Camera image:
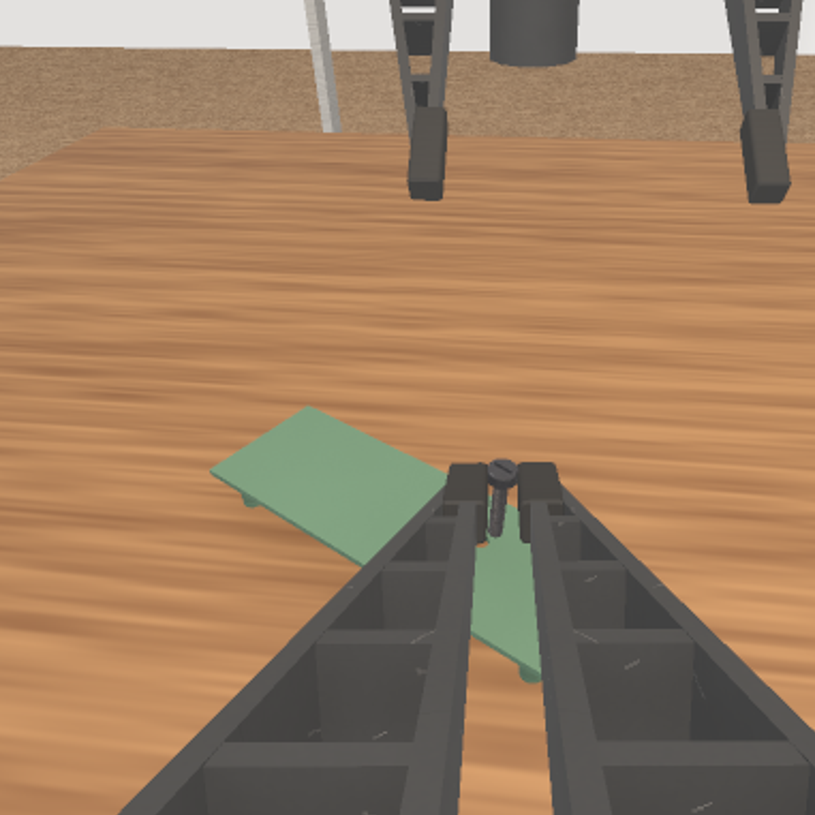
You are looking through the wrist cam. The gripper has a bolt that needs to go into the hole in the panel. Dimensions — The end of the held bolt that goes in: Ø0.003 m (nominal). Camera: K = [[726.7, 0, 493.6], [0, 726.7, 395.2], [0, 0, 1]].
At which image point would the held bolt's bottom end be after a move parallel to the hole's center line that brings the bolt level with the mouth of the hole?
(495, 539)
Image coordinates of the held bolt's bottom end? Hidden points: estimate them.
(495, 532)
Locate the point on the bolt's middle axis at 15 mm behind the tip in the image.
(501, 479)
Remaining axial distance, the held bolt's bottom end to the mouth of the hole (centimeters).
0.20 cm
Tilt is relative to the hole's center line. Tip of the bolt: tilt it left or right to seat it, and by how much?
Right by 5°
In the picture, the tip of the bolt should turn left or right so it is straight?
right
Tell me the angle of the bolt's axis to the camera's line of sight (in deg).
40°
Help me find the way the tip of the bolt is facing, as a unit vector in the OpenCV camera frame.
[-0.08, 0.77, 0.64]
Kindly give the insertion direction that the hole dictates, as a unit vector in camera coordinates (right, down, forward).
[0.01, 0.81, 0.58]
